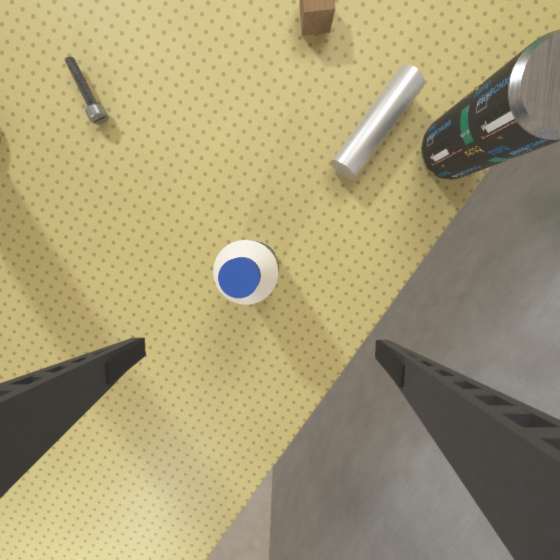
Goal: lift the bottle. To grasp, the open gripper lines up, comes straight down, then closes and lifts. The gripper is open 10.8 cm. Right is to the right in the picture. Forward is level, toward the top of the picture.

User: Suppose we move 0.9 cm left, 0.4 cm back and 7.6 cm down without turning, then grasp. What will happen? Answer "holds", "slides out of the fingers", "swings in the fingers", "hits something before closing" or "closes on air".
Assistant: closes on air

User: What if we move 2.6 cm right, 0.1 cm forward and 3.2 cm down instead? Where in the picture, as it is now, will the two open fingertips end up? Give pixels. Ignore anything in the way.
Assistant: [217, 324] and [402, 325]

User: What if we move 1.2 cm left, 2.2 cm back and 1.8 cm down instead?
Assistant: [142, 373] and [340, 375]

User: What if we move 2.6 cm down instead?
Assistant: [168, 329] and [359, 331]

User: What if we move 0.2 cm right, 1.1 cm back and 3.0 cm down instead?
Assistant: [176, 346] and [361, 348]

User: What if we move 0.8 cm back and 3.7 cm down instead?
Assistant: [176, 336] and [354, 338]

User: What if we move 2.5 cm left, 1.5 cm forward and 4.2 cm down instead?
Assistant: [137, 298] and [312, 300]

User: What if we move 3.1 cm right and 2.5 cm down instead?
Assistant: [222, 330] and [415, 332]

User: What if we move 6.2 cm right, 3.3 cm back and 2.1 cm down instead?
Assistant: [277, 390] and [471, 392]
